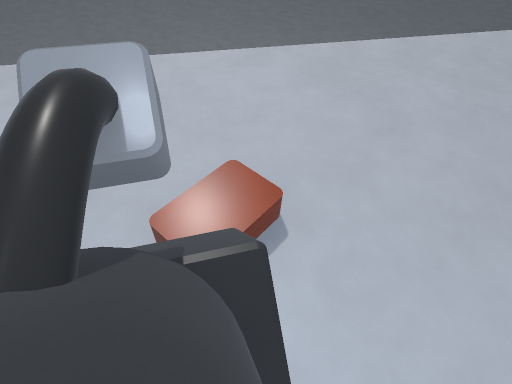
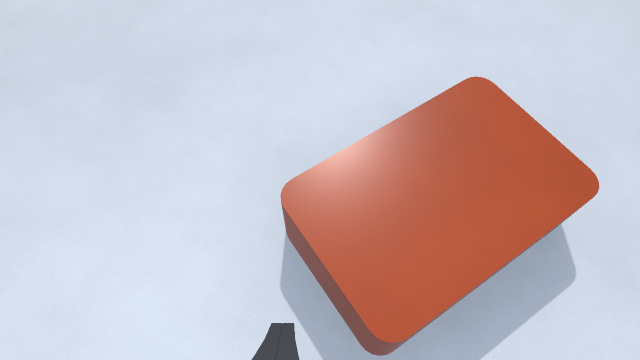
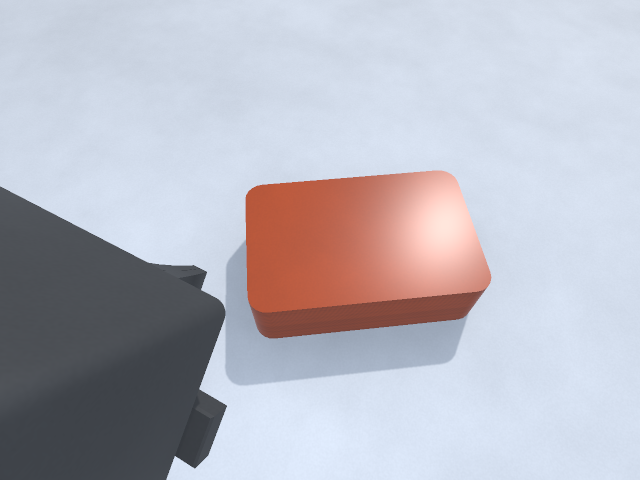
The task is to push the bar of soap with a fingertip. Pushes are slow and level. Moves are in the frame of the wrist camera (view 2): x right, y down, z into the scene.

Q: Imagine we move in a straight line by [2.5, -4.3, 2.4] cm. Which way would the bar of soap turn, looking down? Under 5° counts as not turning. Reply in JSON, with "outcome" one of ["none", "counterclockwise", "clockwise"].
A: {"outcome": "clockwise"}

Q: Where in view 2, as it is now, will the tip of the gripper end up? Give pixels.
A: [361, 184]

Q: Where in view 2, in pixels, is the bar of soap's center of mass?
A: [431, 206]

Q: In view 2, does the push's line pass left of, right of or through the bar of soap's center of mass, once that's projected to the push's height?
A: Left of it
